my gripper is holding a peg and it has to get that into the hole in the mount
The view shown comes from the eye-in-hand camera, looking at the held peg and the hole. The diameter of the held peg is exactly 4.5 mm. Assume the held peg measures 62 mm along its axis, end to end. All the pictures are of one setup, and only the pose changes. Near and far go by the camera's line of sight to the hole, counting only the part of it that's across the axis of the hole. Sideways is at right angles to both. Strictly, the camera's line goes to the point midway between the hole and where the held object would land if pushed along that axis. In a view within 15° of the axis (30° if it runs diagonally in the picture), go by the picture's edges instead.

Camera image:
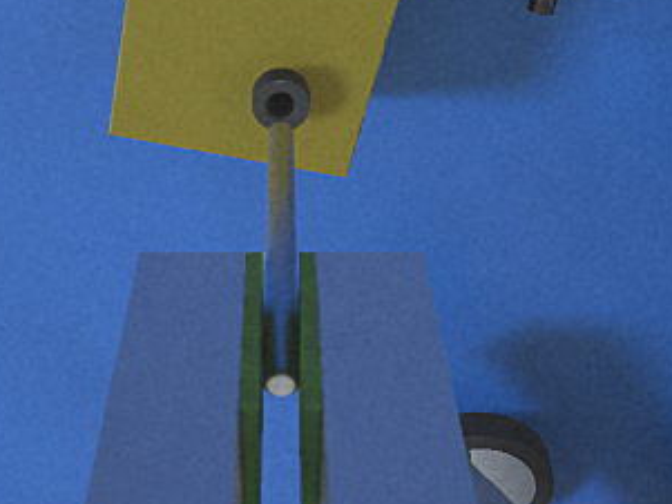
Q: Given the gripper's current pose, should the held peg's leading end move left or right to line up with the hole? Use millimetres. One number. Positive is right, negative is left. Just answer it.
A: 0.0
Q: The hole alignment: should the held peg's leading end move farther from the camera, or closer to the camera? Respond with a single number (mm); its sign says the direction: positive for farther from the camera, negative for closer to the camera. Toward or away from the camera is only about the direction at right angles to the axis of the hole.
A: 0.0
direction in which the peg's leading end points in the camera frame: [0.00, -0.52, 0.85]

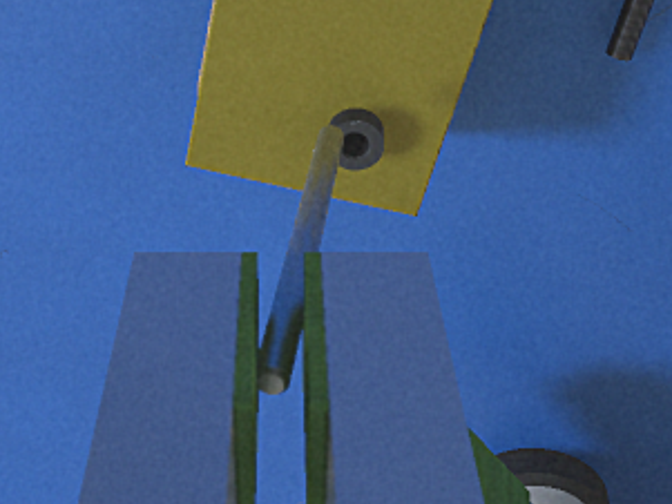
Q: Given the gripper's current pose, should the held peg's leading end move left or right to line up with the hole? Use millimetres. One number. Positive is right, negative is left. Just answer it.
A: +4.3
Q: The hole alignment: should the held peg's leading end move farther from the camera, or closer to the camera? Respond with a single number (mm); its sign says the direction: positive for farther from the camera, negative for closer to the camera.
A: +7.2
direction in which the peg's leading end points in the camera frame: [0.16, -0.51, 0.84]

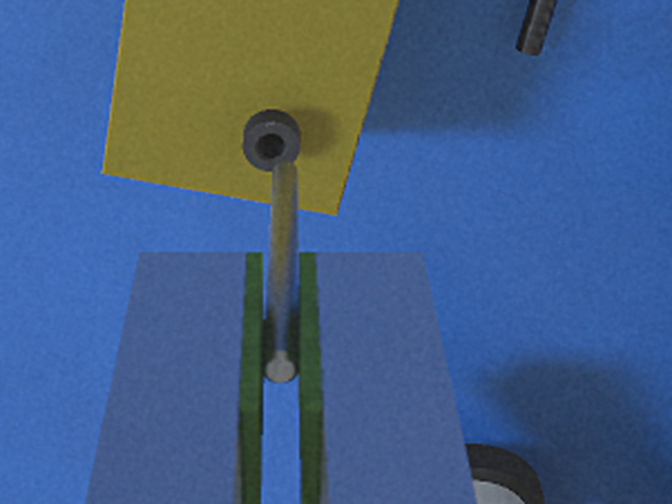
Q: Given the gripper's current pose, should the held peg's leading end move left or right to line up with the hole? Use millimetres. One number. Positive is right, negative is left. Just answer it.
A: -2.6
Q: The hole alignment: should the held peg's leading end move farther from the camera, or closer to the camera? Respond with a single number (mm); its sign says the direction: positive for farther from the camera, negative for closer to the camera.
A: -0.2
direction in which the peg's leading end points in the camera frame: [0.01, -0.38, 0.93]

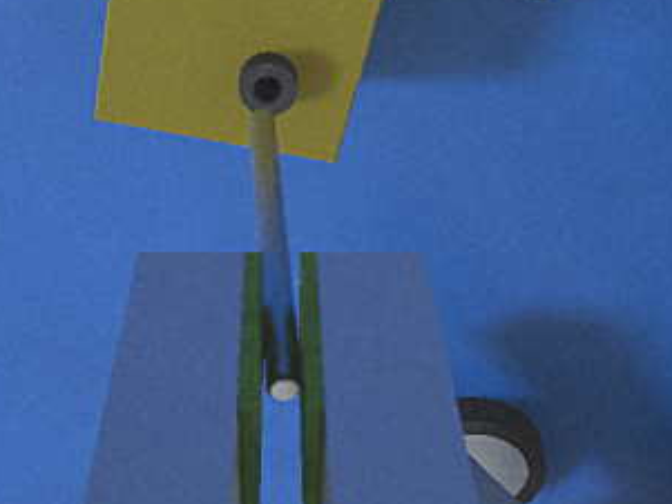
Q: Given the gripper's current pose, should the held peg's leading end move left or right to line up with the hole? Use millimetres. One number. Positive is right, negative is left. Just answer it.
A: +1.0
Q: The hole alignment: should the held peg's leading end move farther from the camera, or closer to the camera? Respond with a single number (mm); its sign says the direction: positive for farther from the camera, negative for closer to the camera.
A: -0.7
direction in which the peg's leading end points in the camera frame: [-0.06, -0.57, 0.82]

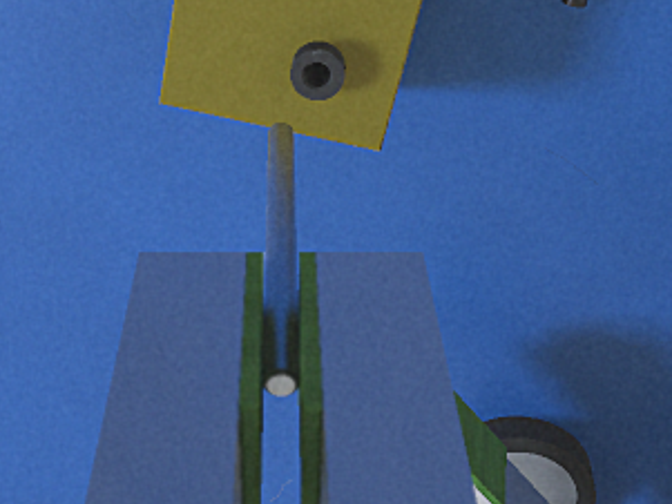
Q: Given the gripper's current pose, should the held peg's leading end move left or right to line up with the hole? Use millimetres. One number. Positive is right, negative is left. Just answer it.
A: +4.7
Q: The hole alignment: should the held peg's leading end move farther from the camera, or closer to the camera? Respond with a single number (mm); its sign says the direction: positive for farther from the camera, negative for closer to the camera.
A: -2.0
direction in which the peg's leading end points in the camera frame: [0.00, -0.52, 0.85]

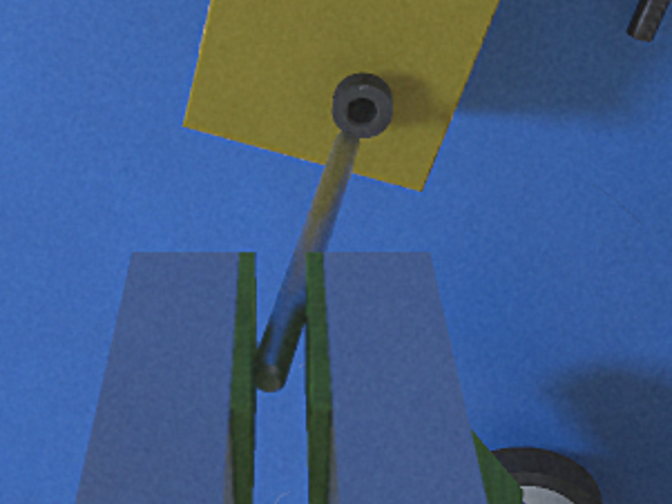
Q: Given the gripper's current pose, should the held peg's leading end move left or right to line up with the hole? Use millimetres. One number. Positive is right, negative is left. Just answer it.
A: +2.2
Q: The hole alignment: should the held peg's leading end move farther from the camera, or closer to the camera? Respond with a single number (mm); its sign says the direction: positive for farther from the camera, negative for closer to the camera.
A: -3.0
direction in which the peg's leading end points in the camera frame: [0.22, -0.49, 0.84]

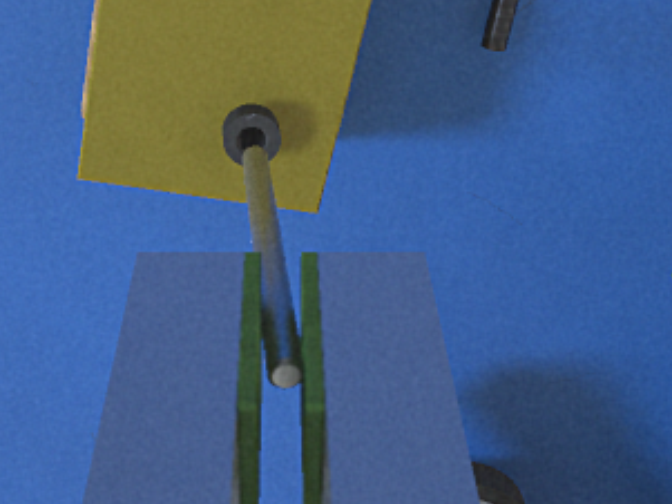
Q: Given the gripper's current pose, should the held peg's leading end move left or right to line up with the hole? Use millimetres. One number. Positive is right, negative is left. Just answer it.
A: -0.1
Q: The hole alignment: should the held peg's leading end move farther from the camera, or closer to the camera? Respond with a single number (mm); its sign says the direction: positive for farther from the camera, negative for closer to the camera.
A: +0.3
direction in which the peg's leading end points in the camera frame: [-0.09, -0.44, 0.90]

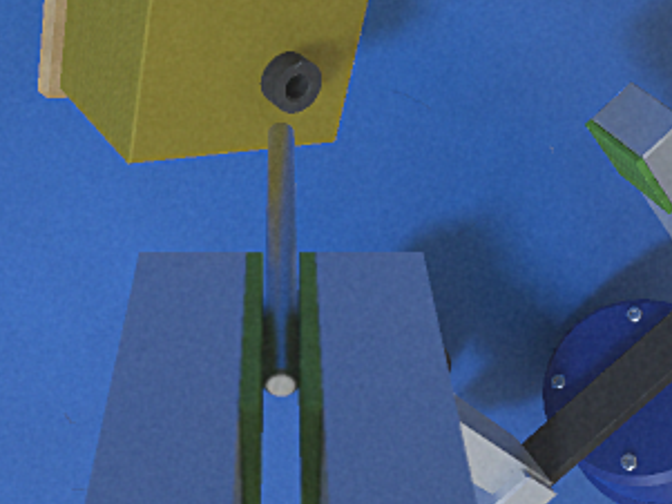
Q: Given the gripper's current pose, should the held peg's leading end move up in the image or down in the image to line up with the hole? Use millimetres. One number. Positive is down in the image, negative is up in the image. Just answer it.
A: -8.3
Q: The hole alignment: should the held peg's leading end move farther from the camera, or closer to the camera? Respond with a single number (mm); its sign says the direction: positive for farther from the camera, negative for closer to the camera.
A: +7.9
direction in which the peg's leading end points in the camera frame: [0.00, -0.52, 0.85]
